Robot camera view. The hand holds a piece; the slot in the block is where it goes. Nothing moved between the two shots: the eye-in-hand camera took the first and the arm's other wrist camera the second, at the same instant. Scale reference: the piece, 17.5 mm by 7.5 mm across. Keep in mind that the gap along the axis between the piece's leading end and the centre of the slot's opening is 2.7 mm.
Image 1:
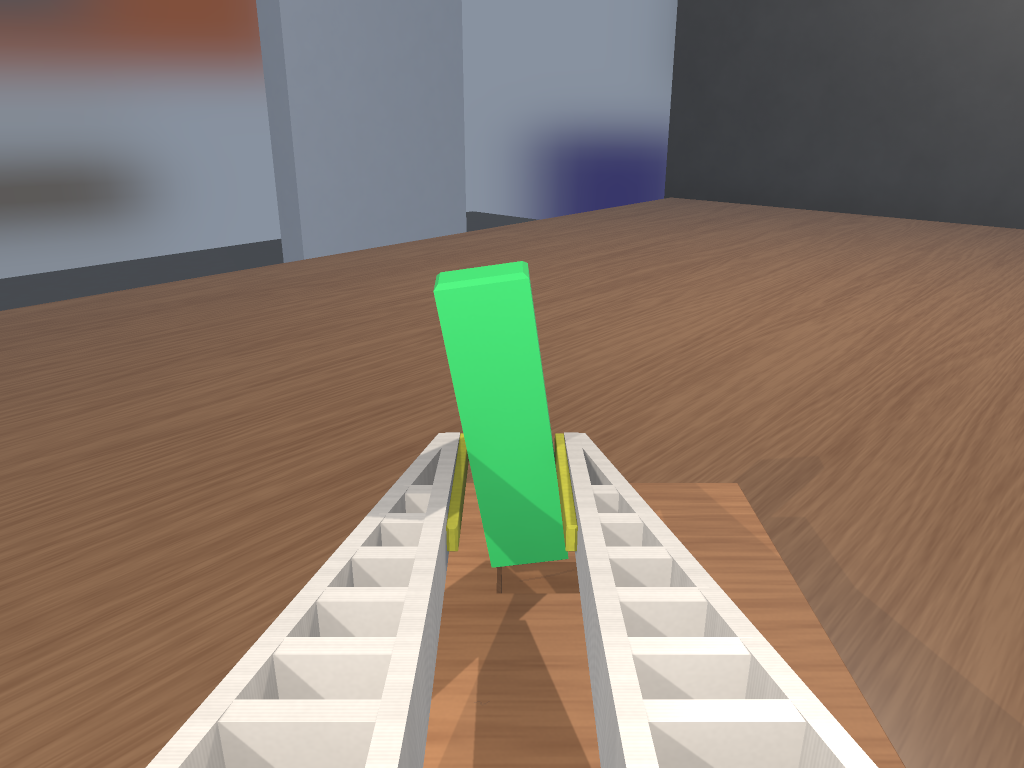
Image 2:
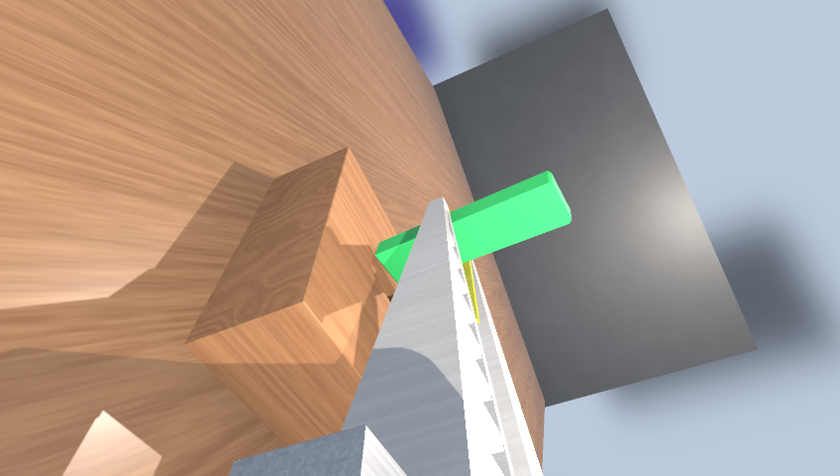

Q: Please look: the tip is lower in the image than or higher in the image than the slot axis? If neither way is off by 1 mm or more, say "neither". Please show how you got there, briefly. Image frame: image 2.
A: Tip at (387, 265), slot at (386, 282)
Gap along the axis ≈ 2.7 mm
Pushed straight in, it lands at (381, 267)
Its miss has a component of 15.5 px up in the image
Scale that way ≈ 2.58 px/mm
Offset = 15.5 / 2.58 = 6.0 mm
=> Higher

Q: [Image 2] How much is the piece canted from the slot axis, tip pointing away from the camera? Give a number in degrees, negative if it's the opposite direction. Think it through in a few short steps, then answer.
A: If it were straight, the piece would be seen about 73° from end-on
It's seen about 60° from end-on
Its tail end leans 73 - 60 = 13° toward the camera, so its tip points away from the camera
=> 13
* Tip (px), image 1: (529, 554)
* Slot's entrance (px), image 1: (551, 574)
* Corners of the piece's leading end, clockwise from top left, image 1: (496, 550), (562, 542), (564, 559), (496, 567)
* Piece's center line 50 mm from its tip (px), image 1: (497, 366)
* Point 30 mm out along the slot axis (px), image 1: (553, 454)
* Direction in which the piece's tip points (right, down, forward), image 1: [0.14, 0.86, 0.50]
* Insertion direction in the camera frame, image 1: [0.00, 0.94, 0.35]
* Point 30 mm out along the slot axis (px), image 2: (458, 256)
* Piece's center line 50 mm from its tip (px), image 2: (505, 218)
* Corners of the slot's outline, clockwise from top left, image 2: (374, 251), (399, 292), (398, 313), (372, 271)
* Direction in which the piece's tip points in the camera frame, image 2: [-0.84, 0.35, 0.42]
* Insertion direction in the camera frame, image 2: [-0.92, 0.34, 0.21]
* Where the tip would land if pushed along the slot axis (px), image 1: (529, 564)

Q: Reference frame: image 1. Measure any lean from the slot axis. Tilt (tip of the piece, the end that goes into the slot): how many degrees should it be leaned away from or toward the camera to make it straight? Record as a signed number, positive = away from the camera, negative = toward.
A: -10°

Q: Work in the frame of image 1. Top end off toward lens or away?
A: toward
